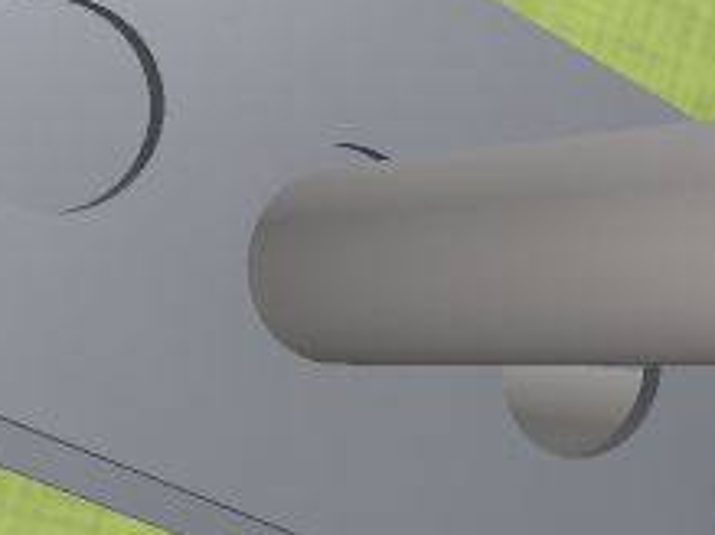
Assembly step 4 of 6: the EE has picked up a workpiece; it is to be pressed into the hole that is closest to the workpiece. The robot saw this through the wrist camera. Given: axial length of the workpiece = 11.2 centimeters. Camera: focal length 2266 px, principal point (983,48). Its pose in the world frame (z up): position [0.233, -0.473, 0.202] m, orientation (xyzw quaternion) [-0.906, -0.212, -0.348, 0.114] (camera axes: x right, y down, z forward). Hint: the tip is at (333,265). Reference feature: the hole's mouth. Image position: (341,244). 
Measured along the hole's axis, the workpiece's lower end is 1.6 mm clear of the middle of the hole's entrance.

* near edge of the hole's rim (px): (245,242)
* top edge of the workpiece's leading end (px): (335,177)
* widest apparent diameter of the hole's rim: 202 px
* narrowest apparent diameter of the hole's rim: 185 px
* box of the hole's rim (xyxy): [245, 144, 432, 346]
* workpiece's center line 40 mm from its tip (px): (672,244)
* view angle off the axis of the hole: 27°
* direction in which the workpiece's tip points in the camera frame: [-0.69, 0.10, 0.71]
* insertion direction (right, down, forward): [-0.68, 0.06, 0.73]
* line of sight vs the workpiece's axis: 28°
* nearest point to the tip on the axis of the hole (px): (352,244)
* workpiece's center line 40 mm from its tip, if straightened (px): (660,273)
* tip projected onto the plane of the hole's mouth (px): (322,265)
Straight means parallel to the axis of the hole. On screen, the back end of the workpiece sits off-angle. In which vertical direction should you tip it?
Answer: Down
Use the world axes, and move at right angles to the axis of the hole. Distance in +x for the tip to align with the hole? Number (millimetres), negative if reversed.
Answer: 1
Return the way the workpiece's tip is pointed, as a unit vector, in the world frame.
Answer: [0.00, -0.05, -1.00]
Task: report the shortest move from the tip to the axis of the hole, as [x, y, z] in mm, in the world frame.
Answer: [0.7, 1.9, 0.0]
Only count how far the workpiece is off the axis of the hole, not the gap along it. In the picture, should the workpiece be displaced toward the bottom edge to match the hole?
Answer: No
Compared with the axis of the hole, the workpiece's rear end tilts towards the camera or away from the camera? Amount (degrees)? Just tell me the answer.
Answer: away, 1°
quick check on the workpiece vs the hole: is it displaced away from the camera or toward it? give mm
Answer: toward the camera, 1 mm
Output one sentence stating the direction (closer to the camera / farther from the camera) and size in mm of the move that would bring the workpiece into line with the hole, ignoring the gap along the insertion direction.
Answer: Move it 1 mm farther from the camera.
